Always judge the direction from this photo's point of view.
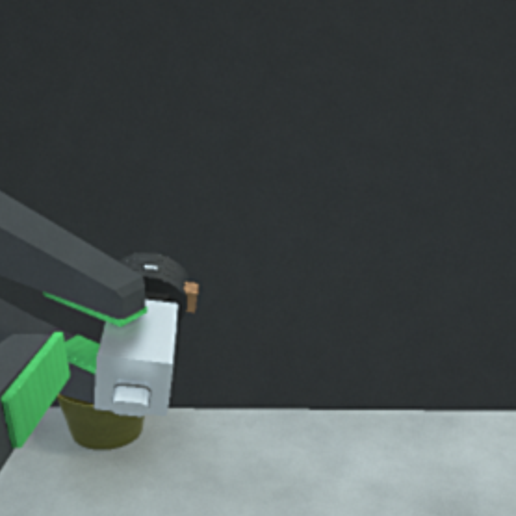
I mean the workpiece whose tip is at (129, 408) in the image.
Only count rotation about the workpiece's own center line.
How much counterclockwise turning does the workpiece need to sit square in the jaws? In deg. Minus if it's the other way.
8
